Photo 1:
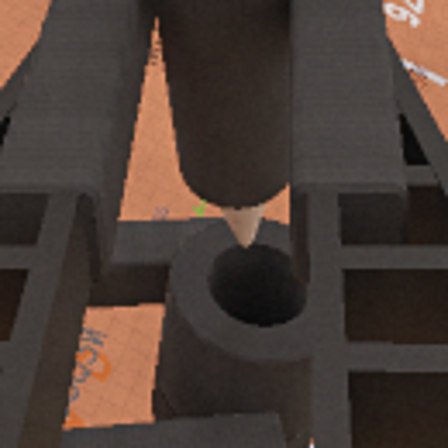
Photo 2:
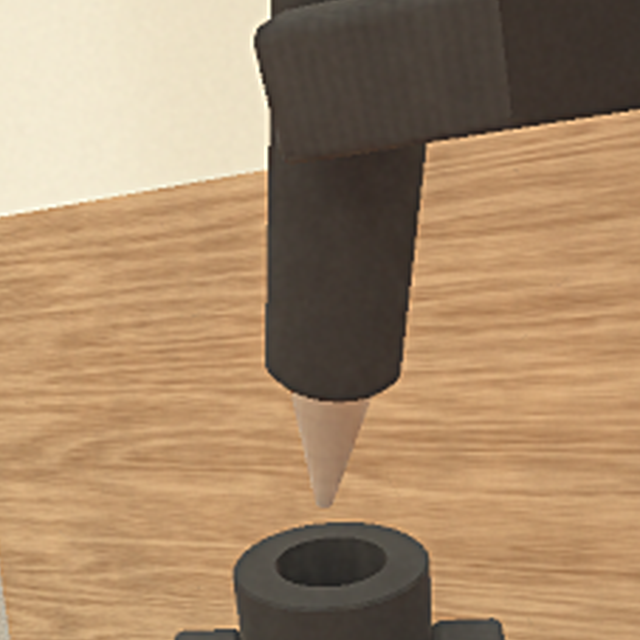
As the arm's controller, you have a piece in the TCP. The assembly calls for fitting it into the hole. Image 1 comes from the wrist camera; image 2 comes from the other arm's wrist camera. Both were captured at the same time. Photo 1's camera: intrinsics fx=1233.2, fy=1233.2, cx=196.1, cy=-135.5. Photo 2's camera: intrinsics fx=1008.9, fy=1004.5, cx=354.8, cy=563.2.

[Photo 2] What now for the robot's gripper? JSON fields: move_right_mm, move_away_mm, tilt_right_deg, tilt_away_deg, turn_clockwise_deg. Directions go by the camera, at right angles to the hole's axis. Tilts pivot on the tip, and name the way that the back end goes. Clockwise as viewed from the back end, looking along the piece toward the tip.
{"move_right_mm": 0.3, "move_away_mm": 3.0, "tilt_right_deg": -7, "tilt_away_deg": 13, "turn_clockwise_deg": 0}
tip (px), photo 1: (245, 238)
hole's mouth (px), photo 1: (258, 283)
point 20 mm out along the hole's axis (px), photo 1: (279, 178)
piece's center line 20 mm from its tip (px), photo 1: (236, 149)
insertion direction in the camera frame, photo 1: [-0.11, 0.85, 0.52]
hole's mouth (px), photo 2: (330, 560)
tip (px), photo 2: (324, 503)
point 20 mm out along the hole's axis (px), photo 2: (318, 406)
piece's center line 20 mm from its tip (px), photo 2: (334, 349)
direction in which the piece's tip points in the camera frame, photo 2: [-0.07, 0.78, 0.63]
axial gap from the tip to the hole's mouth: 9 mm
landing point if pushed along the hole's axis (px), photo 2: (329, 572)
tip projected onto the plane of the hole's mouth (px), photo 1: (236, 285)
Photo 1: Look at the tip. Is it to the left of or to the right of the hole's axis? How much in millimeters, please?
3 mm left
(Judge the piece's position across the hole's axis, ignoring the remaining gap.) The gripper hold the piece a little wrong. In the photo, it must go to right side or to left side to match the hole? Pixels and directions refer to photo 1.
Right side
